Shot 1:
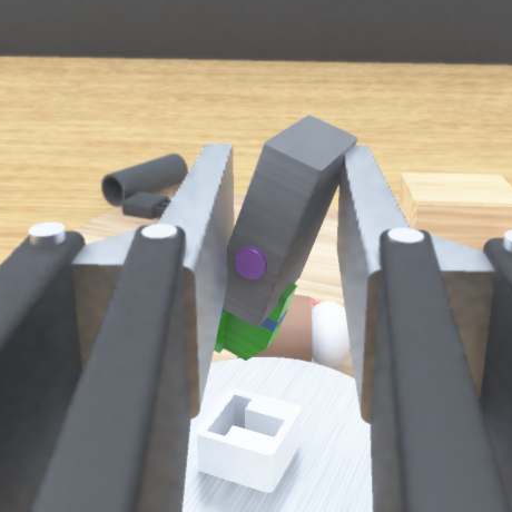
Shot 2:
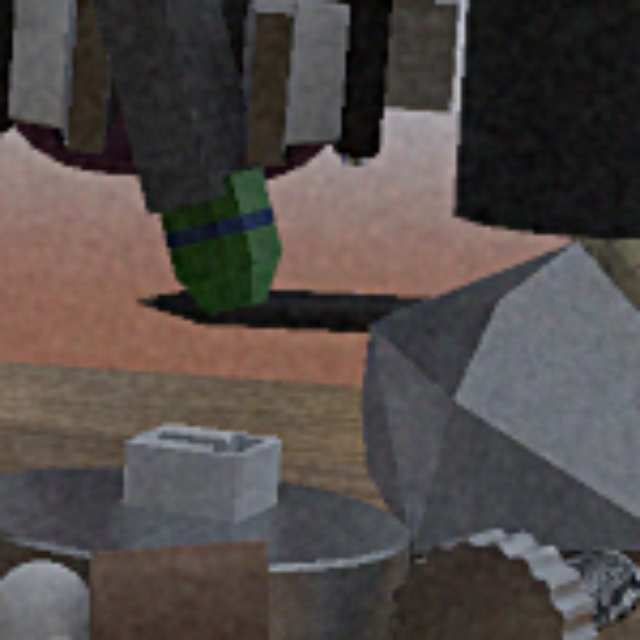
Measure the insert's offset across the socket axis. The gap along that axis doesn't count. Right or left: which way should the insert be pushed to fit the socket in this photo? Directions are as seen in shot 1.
It should be pushed to the right.

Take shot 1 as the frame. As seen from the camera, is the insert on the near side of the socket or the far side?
near

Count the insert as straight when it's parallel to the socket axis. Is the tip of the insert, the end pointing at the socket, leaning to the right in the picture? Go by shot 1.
No

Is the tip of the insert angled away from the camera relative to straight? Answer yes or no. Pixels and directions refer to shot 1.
yes

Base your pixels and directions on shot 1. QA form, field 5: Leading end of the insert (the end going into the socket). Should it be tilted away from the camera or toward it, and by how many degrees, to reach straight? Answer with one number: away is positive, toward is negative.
-9°

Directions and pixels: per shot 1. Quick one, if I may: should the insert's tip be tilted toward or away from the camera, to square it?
Toward
